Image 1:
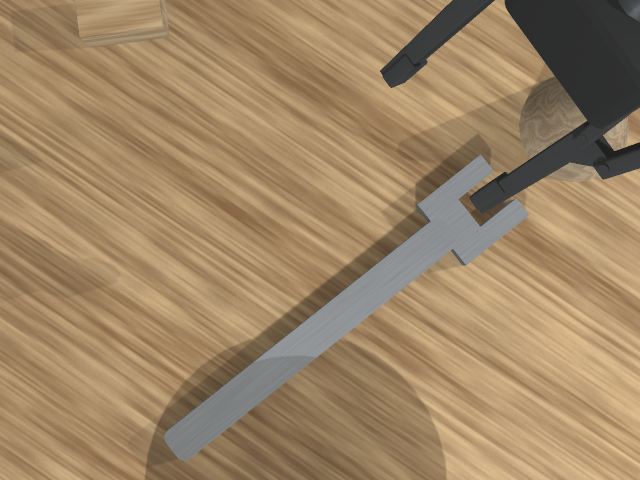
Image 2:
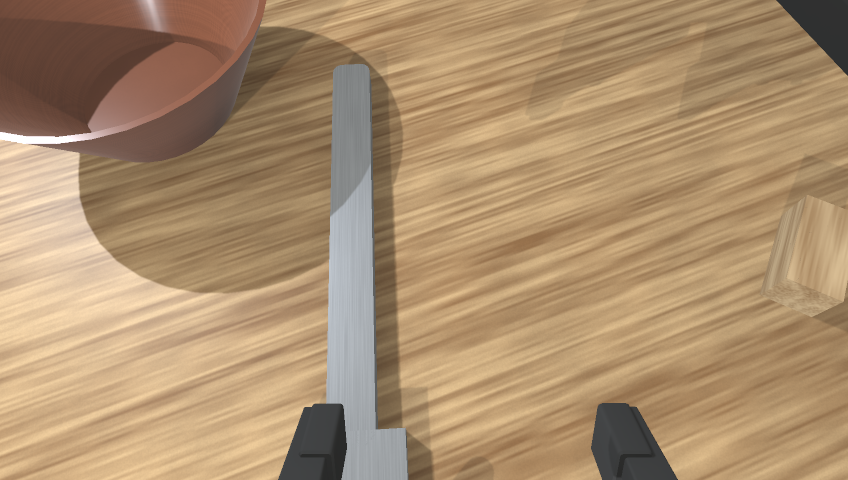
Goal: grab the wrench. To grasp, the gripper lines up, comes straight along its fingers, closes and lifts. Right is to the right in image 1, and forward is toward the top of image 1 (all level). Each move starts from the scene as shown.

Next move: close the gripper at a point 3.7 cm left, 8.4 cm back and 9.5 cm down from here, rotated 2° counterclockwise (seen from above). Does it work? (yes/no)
yes

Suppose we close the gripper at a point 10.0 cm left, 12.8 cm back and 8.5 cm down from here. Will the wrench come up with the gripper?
No.

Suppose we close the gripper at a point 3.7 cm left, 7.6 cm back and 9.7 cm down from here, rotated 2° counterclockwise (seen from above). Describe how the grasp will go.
It's held firmly, and lifts cleanly.
